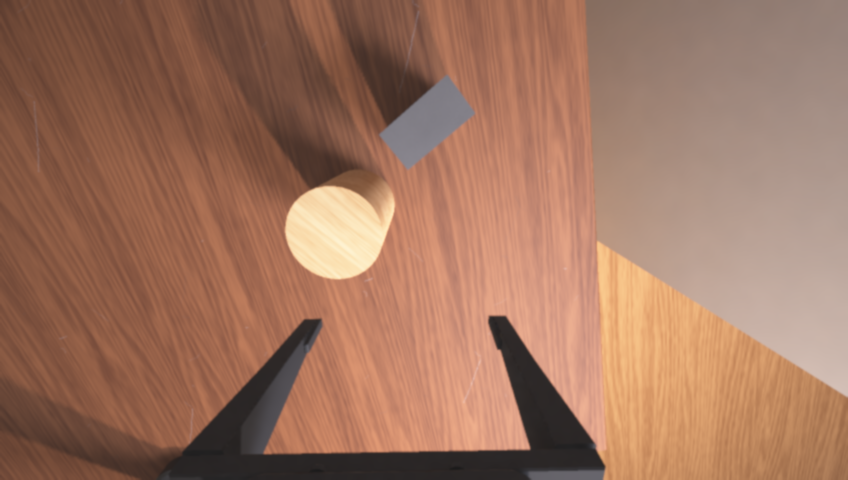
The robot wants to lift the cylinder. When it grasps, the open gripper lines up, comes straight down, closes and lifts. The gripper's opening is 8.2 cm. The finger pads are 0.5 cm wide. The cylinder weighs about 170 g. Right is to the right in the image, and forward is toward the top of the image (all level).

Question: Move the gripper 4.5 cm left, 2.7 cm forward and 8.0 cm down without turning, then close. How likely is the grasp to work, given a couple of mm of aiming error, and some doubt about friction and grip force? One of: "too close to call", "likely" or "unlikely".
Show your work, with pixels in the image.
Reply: Open fingertips: (286, 226) and (404, 224)
Their height above the table: 7.3 cm
Way in: clear.
The fingers overlap it by 2.2 cm from their tips.
Width at the pads: 6.0 cm
Once gripped, the pads press on it head-on.
Weight: about 170 g
Center of mass: (349, 216), 0.1 cm horizontally from the middle of where it's gripped
The pads can hold that.
Answer: likely

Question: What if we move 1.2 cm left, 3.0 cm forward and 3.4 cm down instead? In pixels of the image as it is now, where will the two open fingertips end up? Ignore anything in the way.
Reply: (312, 243) and (458, 241)

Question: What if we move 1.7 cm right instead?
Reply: (357, 321) and (523, 319)

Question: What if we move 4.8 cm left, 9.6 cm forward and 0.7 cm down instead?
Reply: (194, 117) and (386, 113)

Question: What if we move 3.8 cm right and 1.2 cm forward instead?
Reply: (398, 300) and (567, 297)
